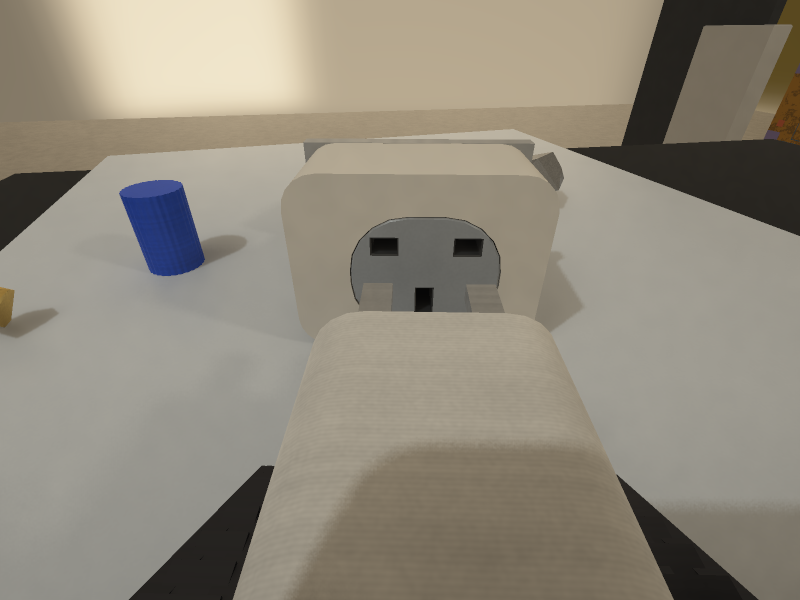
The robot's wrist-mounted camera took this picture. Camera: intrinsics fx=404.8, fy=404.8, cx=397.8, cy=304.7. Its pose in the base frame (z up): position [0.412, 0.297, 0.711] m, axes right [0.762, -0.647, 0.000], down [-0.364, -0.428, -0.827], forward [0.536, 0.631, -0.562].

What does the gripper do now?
It's lined up and straight, so guide it straight in.

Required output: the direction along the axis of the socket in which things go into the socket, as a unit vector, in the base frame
[0.67, 0.74, 0.00]

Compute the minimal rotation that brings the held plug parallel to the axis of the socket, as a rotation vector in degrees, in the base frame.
[0, 0, 0]
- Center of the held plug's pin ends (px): (427, 325)
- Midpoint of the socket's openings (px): (424, 278)
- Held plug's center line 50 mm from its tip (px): (439, 557)
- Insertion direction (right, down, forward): [0.03, -0.56, 0.83]
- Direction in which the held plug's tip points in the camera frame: [0.03, -0.56, 0.83]
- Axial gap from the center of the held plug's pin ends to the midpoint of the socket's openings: 21.3 mm
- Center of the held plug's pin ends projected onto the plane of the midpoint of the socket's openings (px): (424, 278)
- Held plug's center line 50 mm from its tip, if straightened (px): (439, 557)
